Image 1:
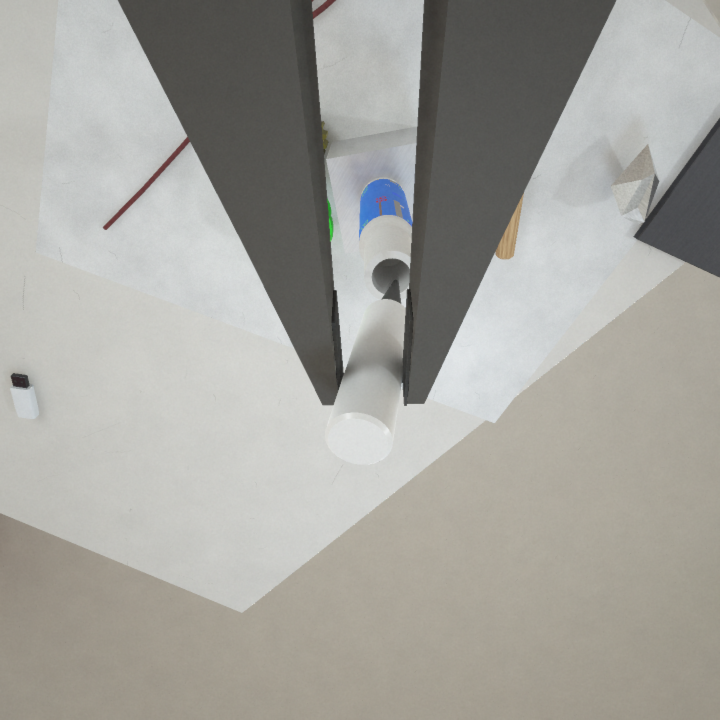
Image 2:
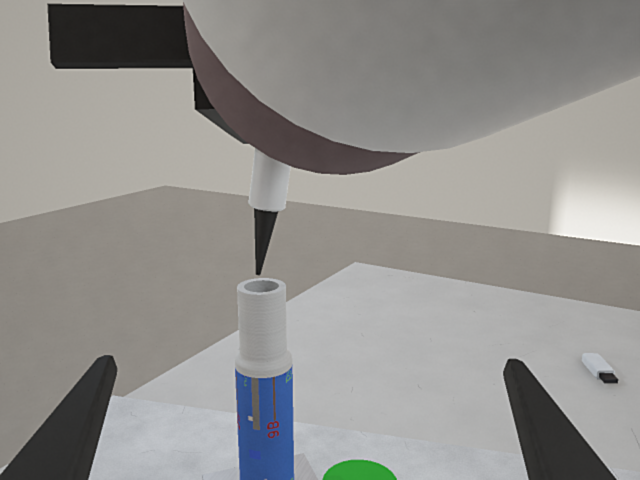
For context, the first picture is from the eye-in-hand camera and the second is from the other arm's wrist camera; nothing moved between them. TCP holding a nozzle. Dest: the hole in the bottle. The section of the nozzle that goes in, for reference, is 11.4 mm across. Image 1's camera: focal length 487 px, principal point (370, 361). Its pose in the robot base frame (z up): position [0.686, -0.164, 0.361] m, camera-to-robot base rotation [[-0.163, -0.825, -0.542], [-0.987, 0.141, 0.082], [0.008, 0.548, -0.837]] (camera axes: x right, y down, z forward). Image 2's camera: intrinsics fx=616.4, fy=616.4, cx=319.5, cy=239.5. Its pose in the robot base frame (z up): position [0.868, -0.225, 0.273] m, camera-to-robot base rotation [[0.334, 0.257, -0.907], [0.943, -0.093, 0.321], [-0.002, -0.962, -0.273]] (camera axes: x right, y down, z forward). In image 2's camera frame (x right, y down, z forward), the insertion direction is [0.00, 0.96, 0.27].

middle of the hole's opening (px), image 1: (391, 277)
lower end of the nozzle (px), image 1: (395, 282)
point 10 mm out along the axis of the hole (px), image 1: (392, 287)
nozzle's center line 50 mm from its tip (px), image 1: (380, 346)
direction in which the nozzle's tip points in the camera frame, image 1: [0.14, -0.54, 0.83]
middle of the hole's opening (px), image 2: (261, 286)
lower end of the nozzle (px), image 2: (258, 274)
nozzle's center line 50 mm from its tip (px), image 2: (271, 167)
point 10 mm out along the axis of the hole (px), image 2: (260, 265)
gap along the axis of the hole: 6 mm
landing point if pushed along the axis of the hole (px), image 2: (258, 286)
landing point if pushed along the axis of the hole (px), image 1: (395, 276)
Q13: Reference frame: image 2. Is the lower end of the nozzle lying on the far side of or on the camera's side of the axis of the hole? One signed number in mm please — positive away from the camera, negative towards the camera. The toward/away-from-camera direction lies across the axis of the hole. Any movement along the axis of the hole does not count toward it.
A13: 0
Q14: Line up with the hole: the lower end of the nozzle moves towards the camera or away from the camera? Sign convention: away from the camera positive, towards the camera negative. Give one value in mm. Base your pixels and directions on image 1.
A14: 0
